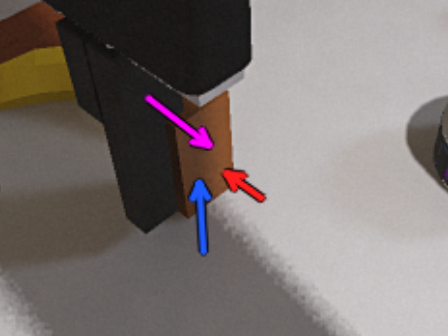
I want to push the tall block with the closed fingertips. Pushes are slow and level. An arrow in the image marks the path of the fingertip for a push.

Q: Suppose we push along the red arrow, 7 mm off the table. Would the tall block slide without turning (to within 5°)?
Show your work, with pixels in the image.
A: The push goes from (261, 198) to (226, 173).
In the image, it goes mostly left.
The center of mass is at (196, 150). Projected to the push's height, it's at (200, 185).
The push's line passes above the center of mass.
Pushing left, above the center of mass, turns it counterclockwise.
Answer: No
